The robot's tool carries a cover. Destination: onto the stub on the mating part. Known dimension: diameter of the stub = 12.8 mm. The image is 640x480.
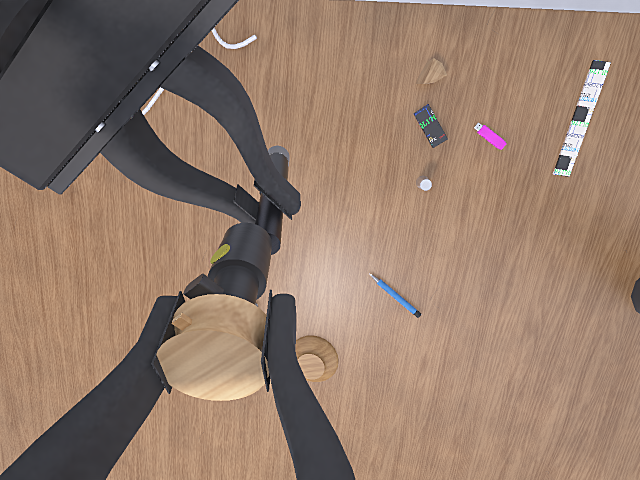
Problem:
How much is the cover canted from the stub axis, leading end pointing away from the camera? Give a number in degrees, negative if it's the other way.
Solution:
3
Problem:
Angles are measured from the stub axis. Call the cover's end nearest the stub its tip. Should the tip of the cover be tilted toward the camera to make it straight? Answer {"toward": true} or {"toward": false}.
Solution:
{"toward": true}
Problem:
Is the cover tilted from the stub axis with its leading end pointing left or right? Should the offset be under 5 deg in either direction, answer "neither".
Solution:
neither
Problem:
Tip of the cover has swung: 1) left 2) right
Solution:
2
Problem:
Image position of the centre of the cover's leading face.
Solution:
(248, 242)
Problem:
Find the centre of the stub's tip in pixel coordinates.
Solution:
(266, 244)
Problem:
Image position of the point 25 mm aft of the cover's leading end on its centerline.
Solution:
(237, 280)
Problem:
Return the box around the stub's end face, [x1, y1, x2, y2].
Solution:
[251, 232, 280, 255]
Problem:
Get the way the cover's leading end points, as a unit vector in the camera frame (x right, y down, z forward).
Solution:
[-0.02, -0.55, 0.83]
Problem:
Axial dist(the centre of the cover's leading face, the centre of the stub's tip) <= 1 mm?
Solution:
Yes
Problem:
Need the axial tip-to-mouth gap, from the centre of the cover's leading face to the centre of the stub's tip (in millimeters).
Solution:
1
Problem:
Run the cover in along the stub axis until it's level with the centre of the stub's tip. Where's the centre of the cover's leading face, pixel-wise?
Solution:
(248, 241)
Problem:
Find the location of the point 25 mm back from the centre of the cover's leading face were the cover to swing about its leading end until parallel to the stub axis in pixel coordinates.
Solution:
(239, 283)
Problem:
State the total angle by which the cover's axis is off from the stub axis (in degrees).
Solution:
4
